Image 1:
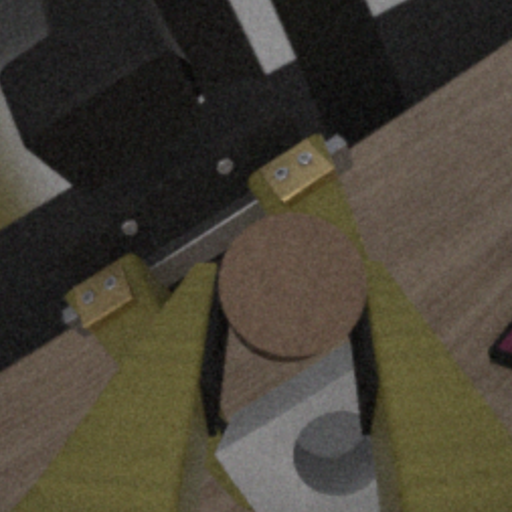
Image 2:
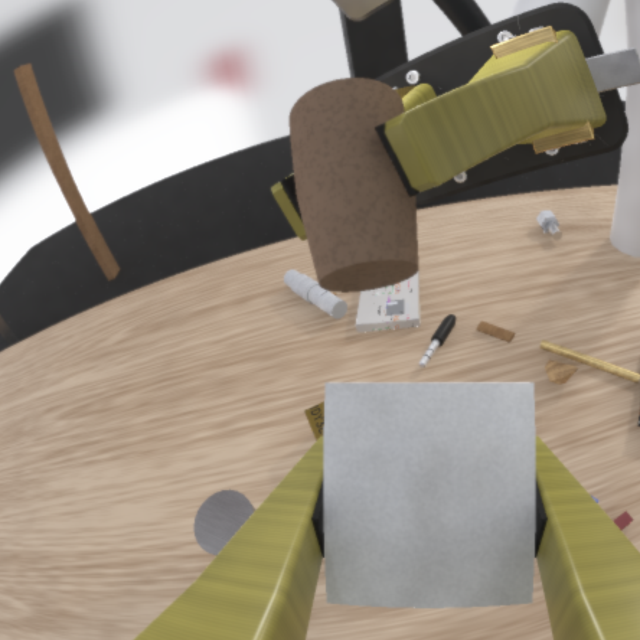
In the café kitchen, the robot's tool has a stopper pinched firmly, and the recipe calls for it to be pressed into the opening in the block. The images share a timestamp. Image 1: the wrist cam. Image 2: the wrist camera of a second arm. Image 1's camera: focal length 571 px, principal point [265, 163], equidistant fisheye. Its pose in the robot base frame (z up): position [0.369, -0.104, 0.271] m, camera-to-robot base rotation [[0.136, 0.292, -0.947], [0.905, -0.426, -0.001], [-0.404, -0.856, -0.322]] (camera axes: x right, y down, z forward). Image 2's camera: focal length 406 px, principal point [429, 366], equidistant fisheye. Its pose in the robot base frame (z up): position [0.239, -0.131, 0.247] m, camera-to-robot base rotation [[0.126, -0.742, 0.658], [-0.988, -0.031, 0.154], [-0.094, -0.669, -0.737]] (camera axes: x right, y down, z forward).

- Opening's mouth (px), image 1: [339, 454]
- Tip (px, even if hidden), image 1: [280, 319]
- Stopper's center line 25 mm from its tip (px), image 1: [291, 289]
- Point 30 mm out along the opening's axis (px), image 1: [355, 506]
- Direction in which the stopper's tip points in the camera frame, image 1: [-0.03, 0.42, 0.90]
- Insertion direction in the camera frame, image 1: [0.04, 0.22, 0.97]
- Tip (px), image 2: [369, 277]
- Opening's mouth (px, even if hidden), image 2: [416, 392]
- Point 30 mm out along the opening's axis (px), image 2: [417, 259]
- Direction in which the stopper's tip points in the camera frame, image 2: [0.18, 0.98, -0.04]
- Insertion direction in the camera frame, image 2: [0.00, 0.98, -0.19]
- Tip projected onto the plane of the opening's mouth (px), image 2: [365, 364]
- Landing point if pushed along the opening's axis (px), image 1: [281, 316]
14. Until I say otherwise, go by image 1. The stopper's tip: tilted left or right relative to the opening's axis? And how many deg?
Left, 4 deg
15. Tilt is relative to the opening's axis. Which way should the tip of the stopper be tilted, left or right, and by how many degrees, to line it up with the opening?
Right, 4 degrees
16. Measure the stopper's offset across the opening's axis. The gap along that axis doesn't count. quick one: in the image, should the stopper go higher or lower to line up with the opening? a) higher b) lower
b
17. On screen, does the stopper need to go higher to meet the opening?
No
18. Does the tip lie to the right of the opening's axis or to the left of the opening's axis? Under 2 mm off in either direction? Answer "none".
Left
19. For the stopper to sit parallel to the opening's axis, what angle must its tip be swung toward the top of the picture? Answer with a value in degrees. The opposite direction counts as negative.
12
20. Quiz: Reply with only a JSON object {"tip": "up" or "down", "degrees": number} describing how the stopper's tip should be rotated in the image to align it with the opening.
{"tip": "up", "degrees": 12}
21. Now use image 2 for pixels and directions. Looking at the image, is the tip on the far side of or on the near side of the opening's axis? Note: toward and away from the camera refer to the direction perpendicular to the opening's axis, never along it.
Near side
